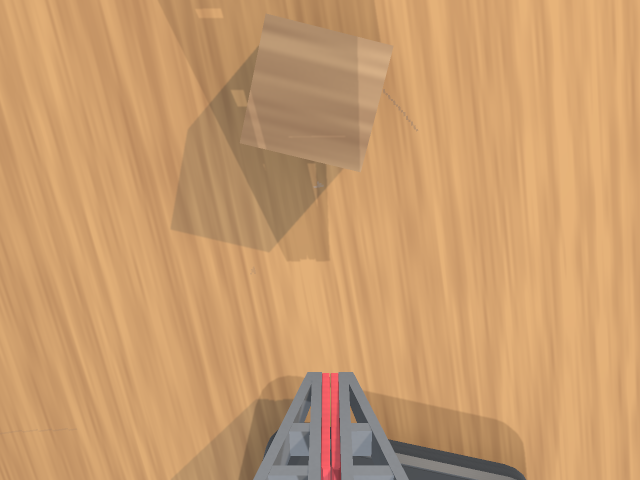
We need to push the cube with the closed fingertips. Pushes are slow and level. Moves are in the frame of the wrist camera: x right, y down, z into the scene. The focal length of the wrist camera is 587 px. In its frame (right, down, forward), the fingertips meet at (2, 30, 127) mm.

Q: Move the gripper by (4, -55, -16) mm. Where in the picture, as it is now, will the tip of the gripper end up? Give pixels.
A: (353, 111)

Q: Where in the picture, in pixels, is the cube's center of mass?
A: (316, 93)

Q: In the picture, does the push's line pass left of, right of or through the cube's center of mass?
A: Right of it

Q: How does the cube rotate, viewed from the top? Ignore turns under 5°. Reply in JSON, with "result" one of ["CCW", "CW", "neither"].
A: {"result": "CCW"}

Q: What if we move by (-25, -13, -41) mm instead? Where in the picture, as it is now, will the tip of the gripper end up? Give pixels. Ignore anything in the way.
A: (166, 356)

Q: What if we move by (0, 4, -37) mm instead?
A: (334, 465)
